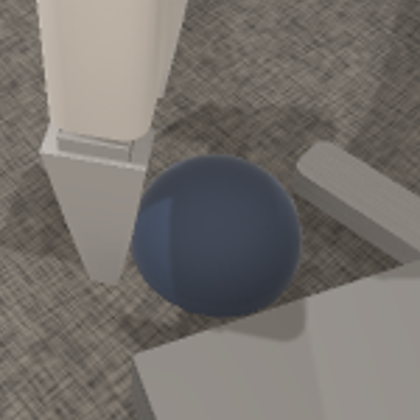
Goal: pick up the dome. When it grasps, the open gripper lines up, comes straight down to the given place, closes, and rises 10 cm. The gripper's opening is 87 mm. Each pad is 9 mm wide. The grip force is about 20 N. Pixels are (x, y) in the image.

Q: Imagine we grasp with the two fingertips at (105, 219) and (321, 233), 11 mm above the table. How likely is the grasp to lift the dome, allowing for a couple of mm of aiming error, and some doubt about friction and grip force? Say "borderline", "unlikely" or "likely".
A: likely
